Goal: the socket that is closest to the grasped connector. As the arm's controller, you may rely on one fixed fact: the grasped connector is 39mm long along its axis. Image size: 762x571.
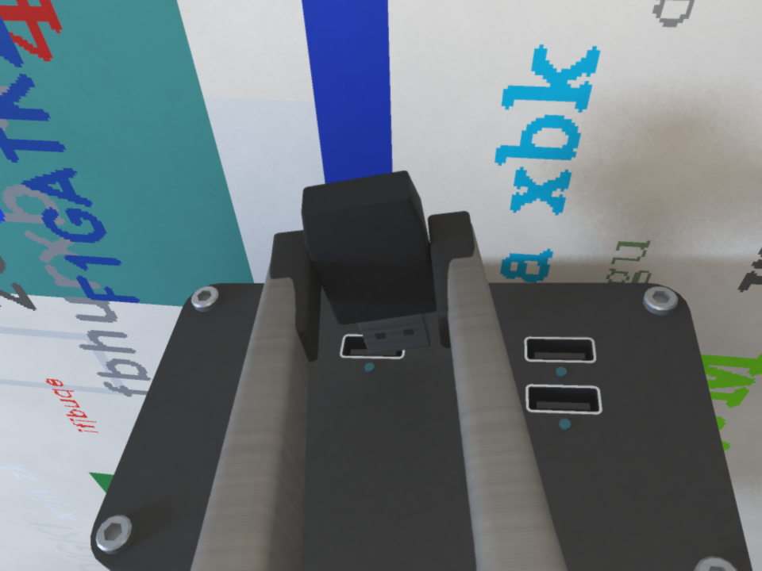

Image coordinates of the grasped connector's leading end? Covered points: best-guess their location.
(399, 341)
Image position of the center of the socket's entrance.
(373, 346)
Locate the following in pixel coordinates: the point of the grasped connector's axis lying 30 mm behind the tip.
(367, 234)
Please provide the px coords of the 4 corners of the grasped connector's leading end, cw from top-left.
(369, 336), (429, 328), (430, 347), (369, 355)
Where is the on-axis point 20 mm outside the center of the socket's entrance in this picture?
(357, 283)
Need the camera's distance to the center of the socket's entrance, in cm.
13.7 cm
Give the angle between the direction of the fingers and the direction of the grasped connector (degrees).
90°
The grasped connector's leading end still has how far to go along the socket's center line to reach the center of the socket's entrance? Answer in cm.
0.68 cm
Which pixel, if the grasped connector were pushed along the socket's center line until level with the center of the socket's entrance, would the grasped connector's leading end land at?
(403, 361)
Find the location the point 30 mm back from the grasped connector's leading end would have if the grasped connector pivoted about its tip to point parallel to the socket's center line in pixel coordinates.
(377, 231)
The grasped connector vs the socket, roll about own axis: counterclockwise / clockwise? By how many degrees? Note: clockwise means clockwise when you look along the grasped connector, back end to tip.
counterclockwise, 8°
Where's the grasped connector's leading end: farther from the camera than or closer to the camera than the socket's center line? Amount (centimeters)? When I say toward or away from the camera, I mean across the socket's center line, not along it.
closer, 0.55 cm
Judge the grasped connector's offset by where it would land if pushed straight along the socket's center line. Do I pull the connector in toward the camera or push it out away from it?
Push it out away from the camera, 5.5 mm.
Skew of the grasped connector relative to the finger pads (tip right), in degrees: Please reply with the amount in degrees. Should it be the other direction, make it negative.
+3
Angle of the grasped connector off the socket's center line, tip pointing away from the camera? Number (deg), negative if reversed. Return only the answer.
0
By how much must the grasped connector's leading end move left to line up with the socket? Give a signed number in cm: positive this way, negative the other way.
+0.54
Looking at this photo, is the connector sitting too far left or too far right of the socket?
It's sitting too far right.
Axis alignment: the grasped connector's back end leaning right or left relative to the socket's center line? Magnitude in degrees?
left, 3°
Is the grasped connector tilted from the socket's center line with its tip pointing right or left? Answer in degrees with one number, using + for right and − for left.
+3
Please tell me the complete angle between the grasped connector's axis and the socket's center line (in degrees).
3°
